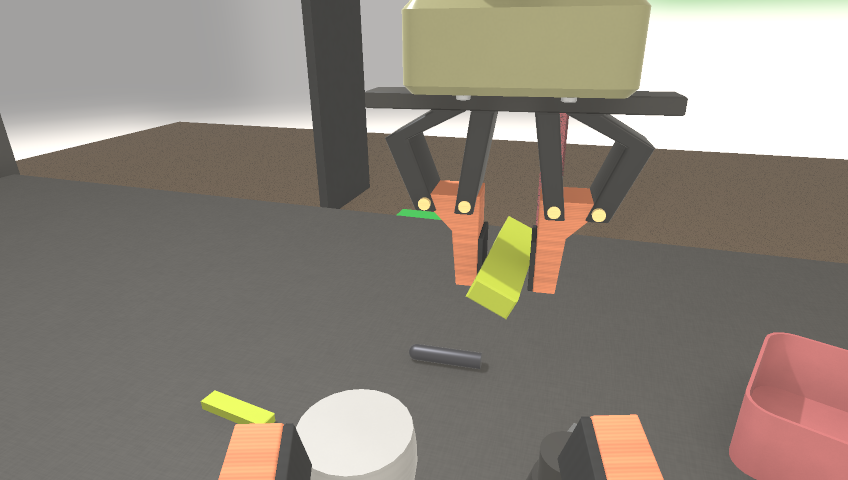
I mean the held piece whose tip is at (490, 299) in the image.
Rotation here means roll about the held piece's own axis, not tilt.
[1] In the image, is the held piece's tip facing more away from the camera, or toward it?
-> Toward

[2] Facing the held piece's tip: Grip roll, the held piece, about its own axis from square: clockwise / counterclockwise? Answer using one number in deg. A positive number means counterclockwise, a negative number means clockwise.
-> -25

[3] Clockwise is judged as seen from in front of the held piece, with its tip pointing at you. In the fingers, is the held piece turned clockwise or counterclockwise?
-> Clockwise
